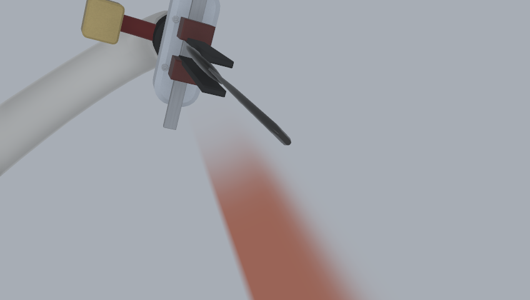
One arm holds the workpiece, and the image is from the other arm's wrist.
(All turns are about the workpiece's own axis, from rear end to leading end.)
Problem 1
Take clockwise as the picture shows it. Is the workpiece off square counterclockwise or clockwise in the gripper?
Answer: clockwise

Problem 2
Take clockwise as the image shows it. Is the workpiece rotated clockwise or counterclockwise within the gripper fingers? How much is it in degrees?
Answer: clockwise, 32°

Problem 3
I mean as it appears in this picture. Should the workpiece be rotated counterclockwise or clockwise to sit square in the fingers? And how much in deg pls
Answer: counterclockwise, 32°
